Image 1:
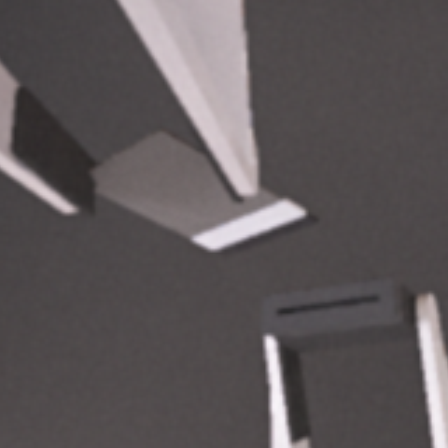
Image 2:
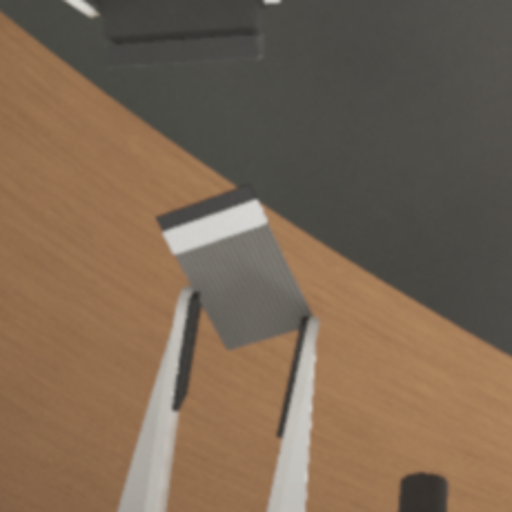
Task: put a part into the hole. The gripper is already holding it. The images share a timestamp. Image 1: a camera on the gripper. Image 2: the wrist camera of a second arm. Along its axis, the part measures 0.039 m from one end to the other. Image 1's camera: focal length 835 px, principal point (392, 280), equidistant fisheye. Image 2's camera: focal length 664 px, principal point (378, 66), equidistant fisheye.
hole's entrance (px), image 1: (326, 305)
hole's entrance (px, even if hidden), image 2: (185, 62)
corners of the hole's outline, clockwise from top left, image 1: (276, 308), (378, 294), (378, 300), (276, 314)
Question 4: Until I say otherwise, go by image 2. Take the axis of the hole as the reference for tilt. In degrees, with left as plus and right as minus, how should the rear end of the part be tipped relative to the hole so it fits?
+19°
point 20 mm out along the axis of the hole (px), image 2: (194, 154)
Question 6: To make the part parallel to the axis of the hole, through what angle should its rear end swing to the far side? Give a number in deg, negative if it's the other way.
-1
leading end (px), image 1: (270, 238)
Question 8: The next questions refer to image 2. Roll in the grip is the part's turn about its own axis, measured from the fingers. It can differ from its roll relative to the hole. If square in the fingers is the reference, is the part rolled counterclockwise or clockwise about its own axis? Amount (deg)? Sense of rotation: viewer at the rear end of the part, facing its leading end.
clockwise, 4°
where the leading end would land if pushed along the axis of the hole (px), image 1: (328, 283)
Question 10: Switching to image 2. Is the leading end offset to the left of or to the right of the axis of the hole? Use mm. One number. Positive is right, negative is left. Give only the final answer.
1
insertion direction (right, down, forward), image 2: [-0.06, -1.00, -0.08]
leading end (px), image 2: (201, 200)
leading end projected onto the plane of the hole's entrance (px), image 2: (188, 61)
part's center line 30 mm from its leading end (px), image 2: (255, 308)
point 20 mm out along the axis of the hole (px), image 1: (291, 280)
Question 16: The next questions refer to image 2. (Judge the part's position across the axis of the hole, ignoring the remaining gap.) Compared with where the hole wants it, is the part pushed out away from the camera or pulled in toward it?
Pushed out
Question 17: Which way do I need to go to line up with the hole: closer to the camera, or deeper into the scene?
Closer to the camera.
